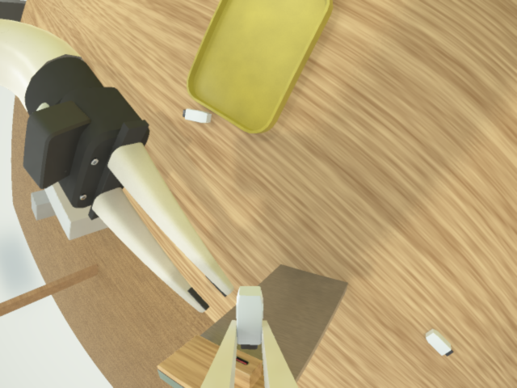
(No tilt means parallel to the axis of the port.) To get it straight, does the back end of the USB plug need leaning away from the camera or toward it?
Away from the camera

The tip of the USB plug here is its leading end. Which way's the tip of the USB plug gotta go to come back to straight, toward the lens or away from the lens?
Toward

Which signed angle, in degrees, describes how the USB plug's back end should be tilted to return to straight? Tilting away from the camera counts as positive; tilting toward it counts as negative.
+2.1°

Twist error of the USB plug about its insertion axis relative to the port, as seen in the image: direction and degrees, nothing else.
counterclockwise 31.6°

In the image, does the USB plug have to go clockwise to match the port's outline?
Yes.

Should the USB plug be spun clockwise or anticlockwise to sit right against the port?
clockwise

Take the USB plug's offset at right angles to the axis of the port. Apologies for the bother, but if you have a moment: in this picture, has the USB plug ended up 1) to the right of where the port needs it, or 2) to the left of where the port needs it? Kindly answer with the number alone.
1

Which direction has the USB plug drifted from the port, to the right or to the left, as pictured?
It has drifted to the right.

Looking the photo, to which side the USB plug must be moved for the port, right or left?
Left
